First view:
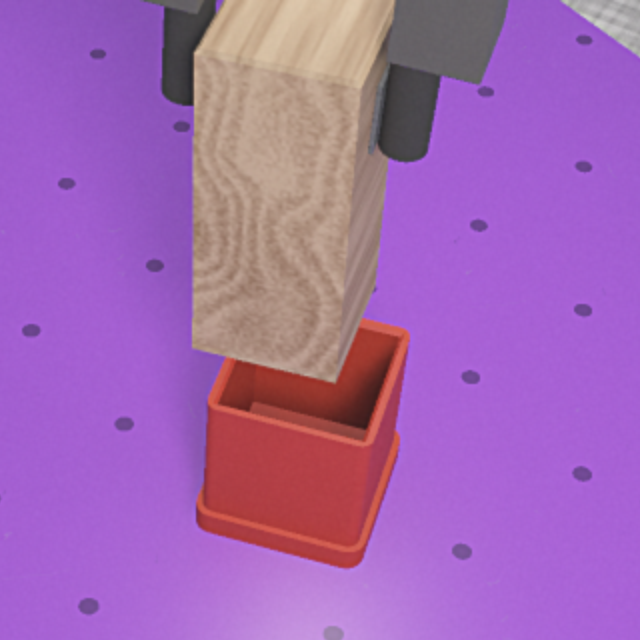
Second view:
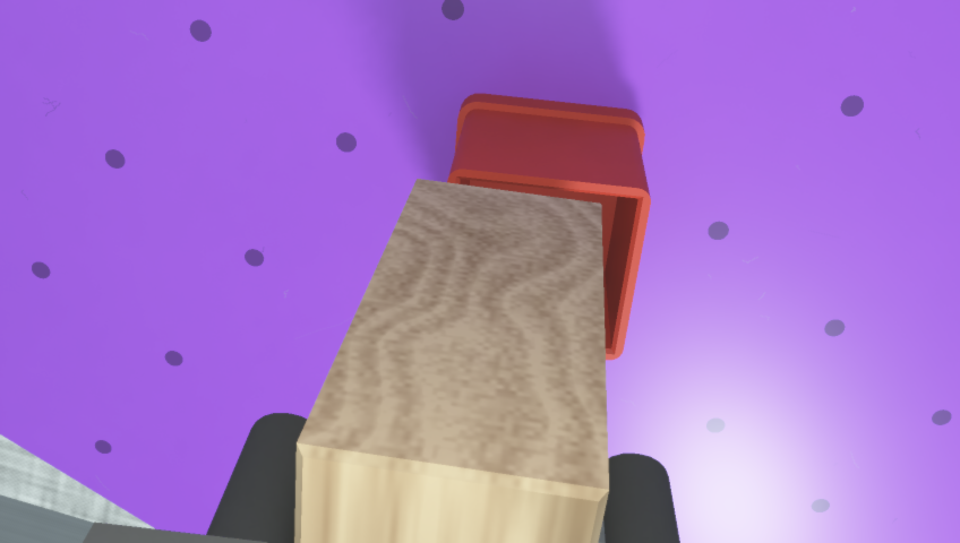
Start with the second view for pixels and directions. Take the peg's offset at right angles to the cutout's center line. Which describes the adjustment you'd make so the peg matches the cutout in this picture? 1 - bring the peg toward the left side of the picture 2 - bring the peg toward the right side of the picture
2

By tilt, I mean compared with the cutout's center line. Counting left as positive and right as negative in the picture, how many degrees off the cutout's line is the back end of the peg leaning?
2°

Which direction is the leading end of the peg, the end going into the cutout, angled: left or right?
right

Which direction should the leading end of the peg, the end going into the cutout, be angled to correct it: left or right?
left

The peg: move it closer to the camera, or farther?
Farther
